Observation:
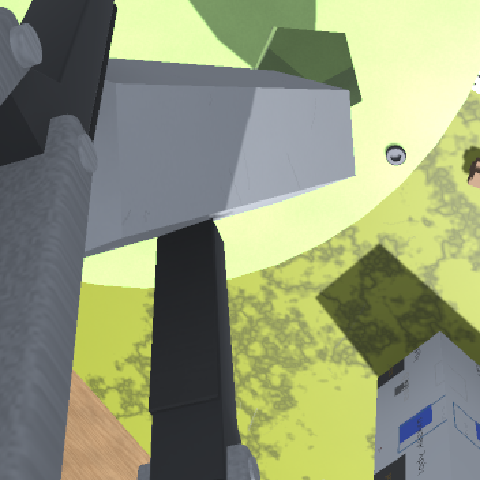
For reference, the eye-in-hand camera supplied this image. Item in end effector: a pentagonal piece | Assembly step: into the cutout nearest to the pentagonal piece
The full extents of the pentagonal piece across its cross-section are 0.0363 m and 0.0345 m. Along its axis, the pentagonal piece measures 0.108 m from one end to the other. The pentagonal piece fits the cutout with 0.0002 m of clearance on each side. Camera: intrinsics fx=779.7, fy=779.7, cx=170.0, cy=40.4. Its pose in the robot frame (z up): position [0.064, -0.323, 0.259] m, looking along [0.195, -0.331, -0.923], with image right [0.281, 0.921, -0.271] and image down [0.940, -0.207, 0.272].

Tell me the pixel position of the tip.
(297, 134)
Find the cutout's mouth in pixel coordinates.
(304, 77)
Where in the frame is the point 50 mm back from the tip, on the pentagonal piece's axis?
(211, 143)
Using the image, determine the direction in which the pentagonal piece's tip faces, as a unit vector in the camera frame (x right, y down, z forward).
[0.52, 0.06, 0.85]
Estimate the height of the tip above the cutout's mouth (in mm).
39 mm
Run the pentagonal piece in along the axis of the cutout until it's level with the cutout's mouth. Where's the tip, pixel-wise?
(312, 88)
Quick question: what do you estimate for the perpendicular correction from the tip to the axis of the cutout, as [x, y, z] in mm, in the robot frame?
[-4.2, -1.3, 0.0]
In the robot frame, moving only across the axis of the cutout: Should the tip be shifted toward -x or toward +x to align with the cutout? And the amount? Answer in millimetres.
-x, 4 mm
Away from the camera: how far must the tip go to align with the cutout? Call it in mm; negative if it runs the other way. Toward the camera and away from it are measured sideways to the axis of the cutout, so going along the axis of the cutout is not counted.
-3
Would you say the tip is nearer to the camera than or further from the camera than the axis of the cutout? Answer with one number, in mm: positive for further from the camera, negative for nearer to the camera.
+3
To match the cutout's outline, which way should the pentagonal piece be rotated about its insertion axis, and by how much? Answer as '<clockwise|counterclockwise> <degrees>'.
counterclockwise 5.3
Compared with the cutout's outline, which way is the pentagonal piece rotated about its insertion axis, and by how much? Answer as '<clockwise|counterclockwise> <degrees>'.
clockwise 5.3
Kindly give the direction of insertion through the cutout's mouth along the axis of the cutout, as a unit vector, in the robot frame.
[0.00, 0.00, -1.00]
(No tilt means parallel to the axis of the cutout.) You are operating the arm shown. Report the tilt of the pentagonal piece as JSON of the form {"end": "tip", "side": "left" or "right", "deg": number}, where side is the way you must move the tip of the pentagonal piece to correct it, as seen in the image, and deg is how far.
{"end": "tip", "side": "left", "deg": 20.3}
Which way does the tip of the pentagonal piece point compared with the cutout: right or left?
Right
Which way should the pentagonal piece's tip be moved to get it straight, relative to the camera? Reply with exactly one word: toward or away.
toward
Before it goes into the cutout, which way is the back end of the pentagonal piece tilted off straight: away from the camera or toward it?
The back end is tilted 13.8° toward the camera.
